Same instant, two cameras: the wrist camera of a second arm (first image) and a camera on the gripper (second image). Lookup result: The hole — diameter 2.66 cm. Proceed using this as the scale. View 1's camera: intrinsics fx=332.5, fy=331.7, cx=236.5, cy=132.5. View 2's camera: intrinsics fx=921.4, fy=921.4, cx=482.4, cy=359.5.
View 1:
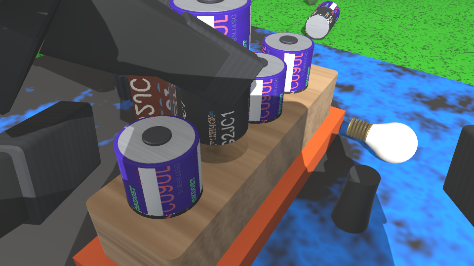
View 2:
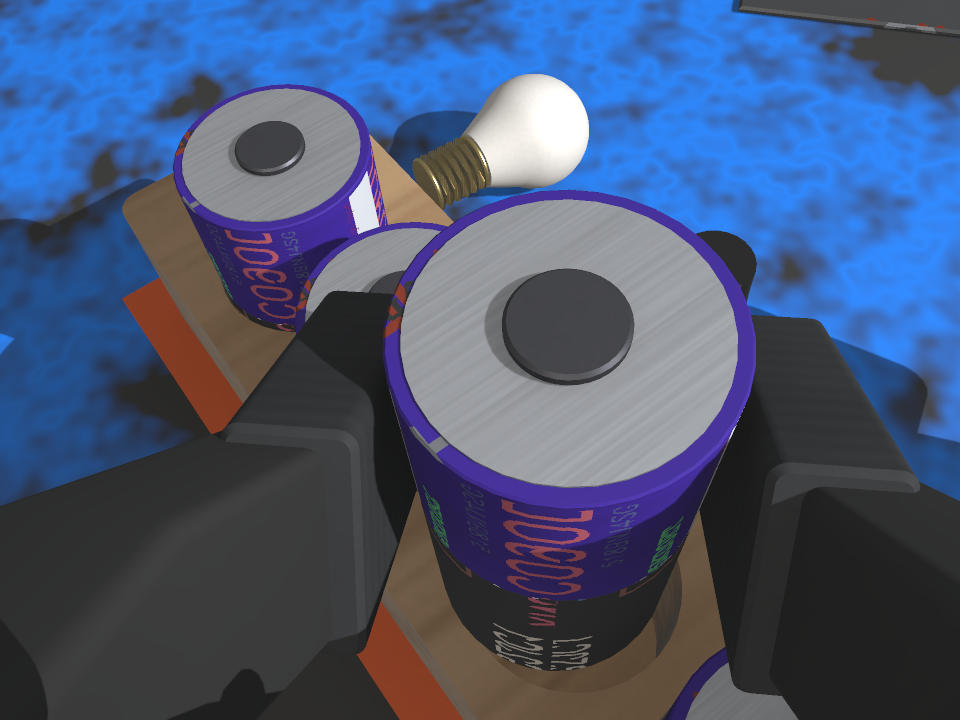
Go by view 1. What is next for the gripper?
Move the held part 2.6 mm to the near side. Then slide it straight in.
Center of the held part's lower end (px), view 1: (216, 125)
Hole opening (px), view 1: (217, 141)
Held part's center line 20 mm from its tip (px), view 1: (214, 82)
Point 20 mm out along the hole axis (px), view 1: (216, 101)
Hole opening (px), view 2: (572, 579)
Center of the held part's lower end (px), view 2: (552, 556)
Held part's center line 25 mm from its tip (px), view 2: (558, 471)
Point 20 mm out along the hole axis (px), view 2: (579, 519)
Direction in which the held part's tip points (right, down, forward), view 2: [0.05, 0.50, 0.86]
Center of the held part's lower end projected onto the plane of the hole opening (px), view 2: (551, 574)
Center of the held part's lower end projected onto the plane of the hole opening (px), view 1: (216, 138)

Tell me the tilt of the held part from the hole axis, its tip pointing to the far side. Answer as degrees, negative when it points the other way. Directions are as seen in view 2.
1
